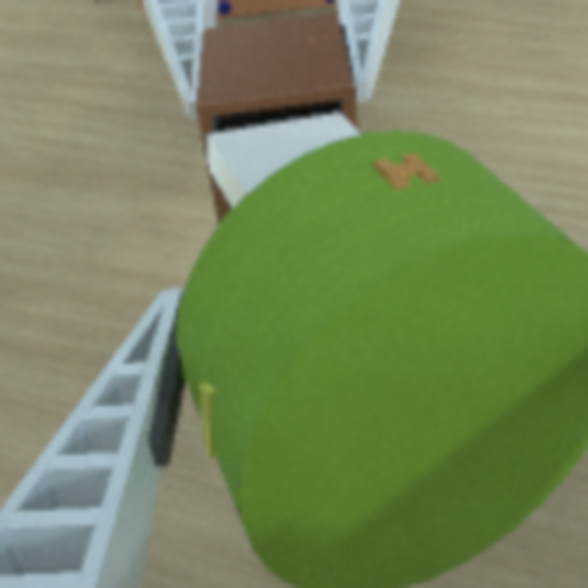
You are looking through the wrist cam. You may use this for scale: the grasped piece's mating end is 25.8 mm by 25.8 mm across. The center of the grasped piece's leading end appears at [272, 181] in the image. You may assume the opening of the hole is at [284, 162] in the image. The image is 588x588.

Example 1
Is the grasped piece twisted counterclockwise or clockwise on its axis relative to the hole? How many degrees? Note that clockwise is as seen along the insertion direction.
clockwise, 9°
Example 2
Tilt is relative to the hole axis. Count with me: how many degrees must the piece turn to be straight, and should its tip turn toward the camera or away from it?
2 degrees, toward the camera.
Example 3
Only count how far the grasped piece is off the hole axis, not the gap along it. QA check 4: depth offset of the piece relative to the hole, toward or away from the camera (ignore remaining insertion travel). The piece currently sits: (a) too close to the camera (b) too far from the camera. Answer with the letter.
a
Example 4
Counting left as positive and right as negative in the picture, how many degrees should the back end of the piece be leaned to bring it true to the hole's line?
19°
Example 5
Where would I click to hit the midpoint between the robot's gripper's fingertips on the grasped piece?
[391, 287]
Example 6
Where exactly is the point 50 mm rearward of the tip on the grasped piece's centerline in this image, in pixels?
[399, 356]
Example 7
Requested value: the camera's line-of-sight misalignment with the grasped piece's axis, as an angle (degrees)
37°
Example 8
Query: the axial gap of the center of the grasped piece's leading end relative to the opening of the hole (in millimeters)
13 mm
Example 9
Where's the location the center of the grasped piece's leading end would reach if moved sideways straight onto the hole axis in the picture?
[287, 200]
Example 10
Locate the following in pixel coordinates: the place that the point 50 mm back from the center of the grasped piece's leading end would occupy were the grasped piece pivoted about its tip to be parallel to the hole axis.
[284, 390]
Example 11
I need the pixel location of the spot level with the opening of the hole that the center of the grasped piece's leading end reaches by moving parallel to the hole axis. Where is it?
[270, 144]
